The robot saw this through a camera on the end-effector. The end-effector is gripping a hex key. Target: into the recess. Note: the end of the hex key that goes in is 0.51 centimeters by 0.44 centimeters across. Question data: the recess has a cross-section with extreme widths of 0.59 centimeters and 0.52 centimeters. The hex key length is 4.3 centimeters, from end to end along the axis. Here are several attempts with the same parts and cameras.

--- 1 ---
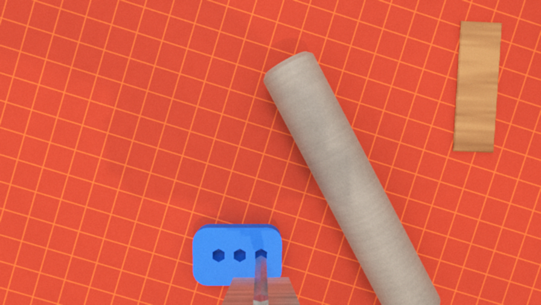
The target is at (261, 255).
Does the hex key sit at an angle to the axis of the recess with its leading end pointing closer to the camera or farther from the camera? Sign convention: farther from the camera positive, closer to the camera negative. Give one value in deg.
0
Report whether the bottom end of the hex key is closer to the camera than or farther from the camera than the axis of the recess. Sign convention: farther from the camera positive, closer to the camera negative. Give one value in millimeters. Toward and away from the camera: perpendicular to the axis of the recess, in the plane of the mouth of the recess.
0.0
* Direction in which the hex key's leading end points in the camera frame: [-0.02, -0.04, 1.00]

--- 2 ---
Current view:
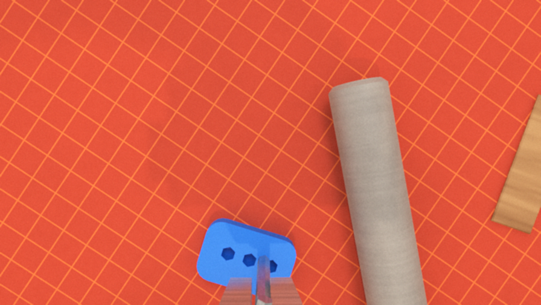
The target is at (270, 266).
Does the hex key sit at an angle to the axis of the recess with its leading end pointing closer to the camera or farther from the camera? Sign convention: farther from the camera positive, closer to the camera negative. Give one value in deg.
-1
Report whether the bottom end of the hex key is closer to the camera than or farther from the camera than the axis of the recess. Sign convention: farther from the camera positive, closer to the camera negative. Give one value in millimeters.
-2.7
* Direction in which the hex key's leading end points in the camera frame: [-0.01, -0.06, 1.00]

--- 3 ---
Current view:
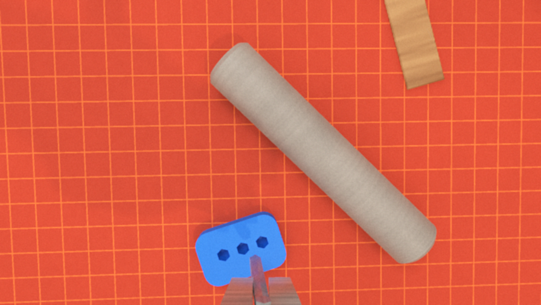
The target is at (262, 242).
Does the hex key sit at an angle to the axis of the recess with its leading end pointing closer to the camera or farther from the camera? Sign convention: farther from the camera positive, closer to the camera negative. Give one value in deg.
-1
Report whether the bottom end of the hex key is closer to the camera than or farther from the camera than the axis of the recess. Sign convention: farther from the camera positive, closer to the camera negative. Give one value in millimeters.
2.8
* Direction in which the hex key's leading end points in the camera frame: [-0.10, -0.07, 0.99]

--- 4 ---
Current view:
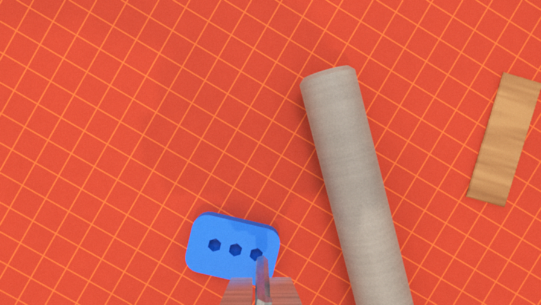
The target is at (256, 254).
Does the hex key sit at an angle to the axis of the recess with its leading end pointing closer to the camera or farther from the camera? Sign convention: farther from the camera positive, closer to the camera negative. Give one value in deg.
0
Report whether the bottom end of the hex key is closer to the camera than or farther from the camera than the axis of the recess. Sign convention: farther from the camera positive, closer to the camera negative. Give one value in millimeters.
0.4
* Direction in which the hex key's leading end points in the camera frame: [-0.03, -0.05, 1.00]

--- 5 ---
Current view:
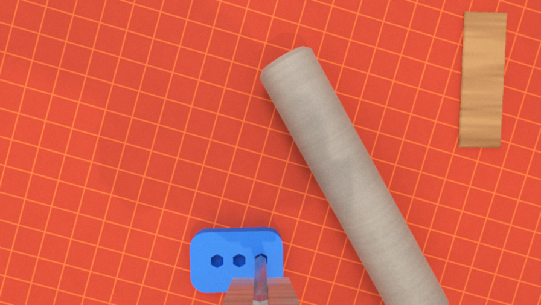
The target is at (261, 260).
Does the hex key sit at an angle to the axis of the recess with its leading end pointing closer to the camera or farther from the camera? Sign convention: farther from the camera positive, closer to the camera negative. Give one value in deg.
0
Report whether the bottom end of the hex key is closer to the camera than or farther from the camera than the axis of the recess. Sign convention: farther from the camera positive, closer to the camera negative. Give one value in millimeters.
0.1
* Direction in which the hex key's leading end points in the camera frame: [-0.02, -0.04, 1.00]

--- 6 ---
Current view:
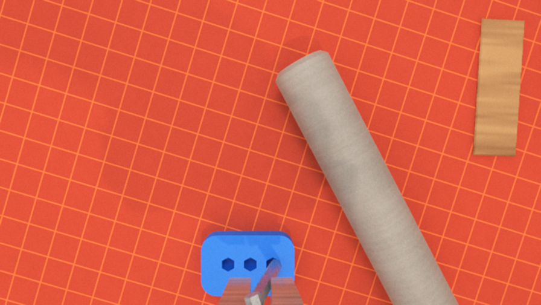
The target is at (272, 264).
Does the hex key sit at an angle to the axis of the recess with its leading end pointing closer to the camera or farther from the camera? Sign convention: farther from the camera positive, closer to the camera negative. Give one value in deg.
4
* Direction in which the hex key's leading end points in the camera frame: [0.17, 0.01, 0.98]

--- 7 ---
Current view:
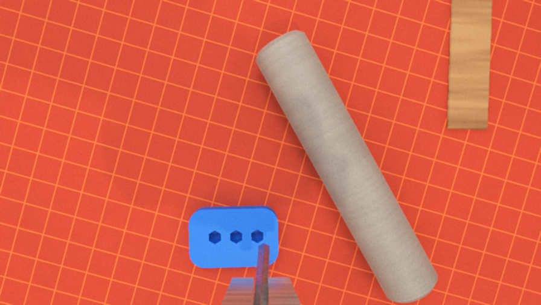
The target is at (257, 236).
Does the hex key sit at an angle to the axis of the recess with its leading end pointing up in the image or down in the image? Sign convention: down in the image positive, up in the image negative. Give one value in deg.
-15
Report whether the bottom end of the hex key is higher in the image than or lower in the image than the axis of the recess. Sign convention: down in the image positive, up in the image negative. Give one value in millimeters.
2.5
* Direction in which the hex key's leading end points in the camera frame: [0.02, -0.29, 0.96]

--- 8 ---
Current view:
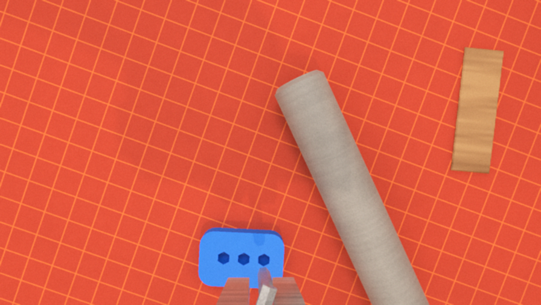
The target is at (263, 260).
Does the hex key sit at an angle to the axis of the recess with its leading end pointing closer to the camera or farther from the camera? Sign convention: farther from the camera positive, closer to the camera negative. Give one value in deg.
12
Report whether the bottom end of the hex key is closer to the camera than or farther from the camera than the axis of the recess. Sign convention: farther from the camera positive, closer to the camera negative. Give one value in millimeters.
-0.3
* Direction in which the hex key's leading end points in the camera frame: [-0.04, 0.16, 0.99]
